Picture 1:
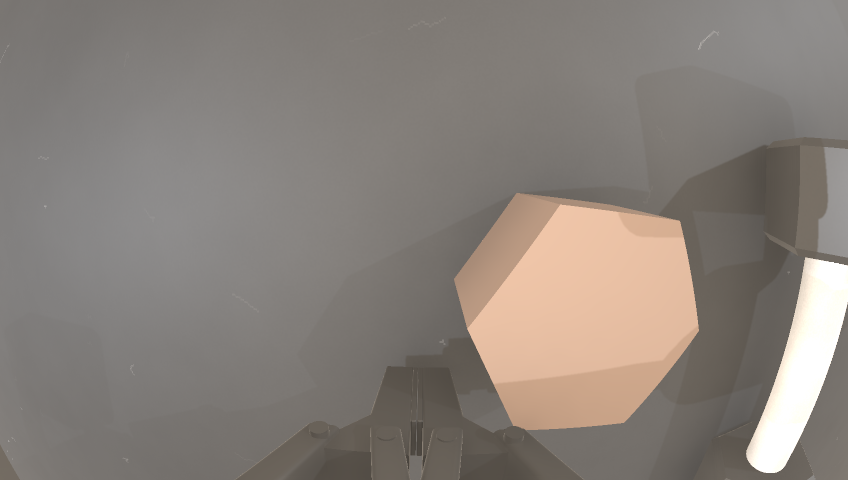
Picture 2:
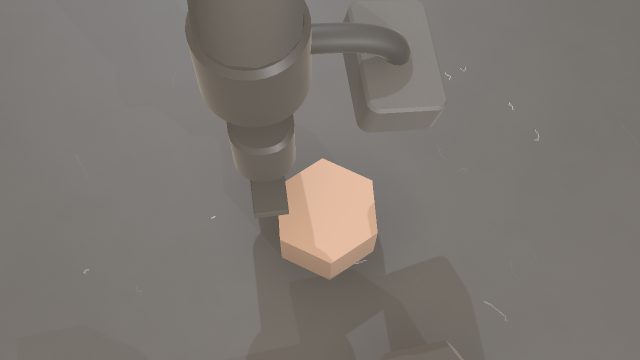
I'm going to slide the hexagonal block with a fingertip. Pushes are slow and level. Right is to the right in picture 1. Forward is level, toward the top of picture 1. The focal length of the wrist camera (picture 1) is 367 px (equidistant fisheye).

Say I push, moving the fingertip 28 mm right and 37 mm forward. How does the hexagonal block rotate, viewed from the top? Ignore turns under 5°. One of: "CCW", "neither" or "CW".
CW
